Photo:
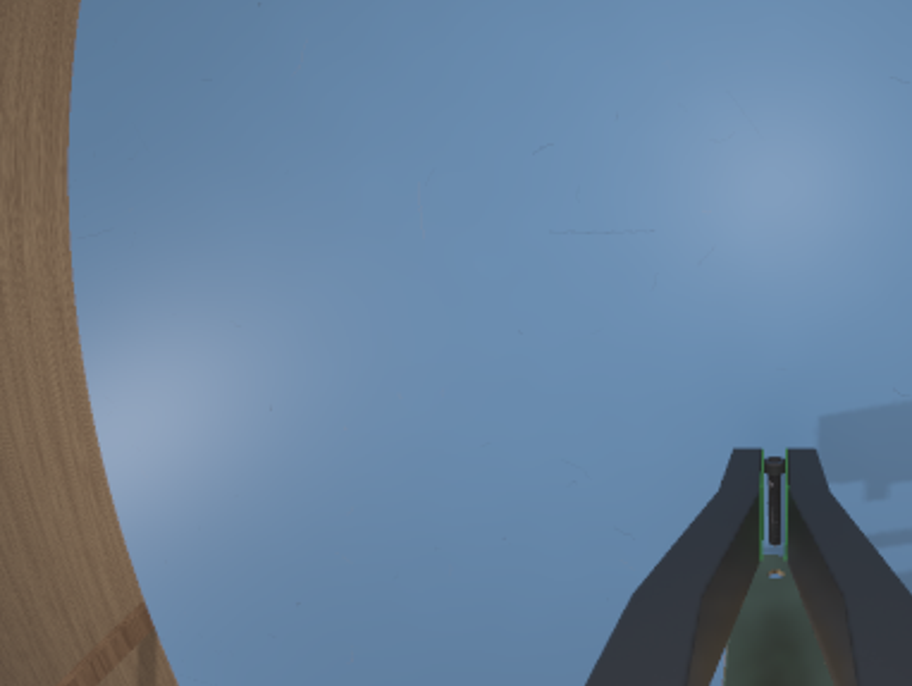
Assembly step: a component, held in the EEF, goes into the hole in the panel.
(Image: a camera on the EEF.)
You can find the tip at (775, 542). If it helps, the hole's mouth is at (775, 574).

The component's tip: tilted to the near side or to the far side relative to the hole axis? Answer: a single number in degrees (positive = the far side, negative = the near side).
0
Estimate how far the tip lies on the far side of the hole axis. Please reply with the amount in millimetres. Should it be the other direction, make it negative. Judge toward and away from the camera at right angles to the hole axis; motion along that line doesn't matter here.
-4
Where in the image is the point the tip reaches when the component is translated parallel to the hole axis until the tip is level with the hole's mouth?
(775, 581)
